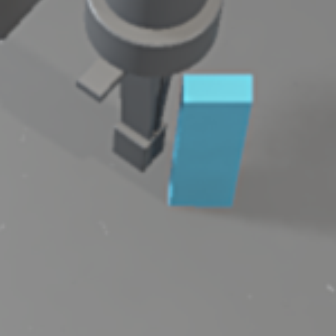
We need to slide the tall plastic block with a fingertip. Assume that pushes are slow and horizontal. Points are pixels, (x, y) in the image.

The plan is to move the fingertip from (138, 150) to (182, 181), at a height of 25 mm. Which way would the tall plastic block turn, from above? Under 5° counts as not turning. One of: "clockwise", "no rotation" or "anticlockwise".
anticlockwise
